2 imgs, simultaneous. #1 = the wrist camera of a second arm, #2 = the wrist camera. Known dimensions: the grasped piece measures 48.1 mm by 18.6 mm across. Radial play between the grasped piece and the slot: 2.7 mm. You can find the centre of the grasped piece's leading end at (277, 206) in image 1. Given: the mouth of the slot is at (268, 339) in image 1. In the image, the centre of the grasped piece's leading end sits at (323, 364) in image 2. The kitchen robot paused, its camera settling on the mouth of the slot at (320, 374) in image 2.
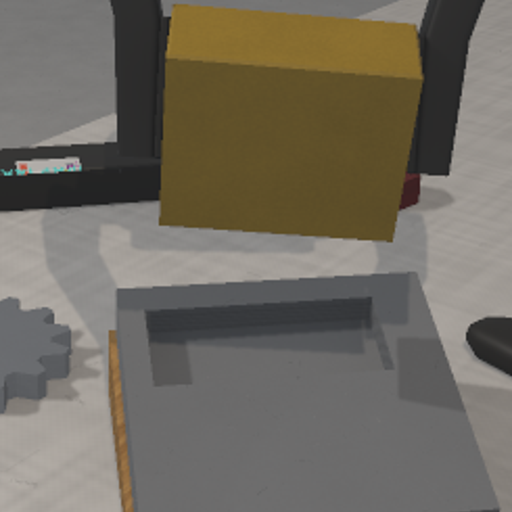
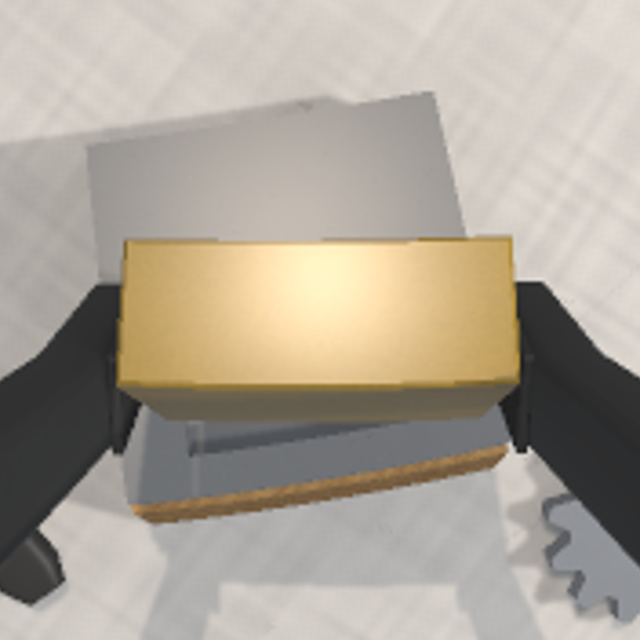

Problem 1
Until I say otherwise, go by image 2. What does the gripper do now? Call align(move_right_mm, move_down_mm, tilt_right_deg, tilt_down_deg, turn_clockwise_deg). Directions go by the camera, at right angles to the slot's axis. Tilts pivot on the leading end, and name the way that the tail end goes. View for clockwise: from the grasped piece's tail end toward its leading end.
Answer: align(-0.4, -2.6, 1, 2, -10)
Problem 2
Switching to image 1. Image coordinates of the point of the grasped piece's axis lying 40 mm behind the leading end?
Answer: (294, 48)
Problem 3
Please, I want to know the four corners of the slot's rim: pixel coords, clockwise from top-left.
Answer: (144, 310), (372, 296), (395, 369), (153, 386)
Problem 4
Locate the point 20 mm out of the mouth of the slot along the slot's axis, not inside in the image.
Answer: (273, 273)
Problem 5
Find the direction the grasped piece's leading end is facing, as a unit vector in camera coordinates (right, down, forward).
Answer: [-0.11, 0.76, 0.64]
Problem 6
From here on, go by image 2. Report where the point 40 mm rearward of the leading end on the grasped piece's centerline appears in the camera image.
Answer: (317, 316)
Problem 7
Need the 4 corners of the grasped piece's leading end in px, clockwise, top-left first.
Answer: (175, 309), (471, 307), (475, 415), (171, 417)
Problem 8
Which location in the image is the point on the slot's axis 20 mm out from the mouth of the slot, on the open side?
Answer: (320, 361)
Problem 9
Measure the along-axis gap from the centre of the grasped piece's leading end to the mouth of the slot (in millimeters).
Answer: 36.3 mm
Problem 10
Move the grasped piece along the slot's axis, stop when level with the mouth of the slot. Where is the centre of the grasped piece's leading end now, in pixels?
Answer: (322, 387)
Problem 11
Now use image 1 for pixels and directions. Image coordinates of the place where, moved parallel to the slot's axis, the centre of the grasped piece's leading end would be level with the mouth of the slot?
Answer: (266, 331)
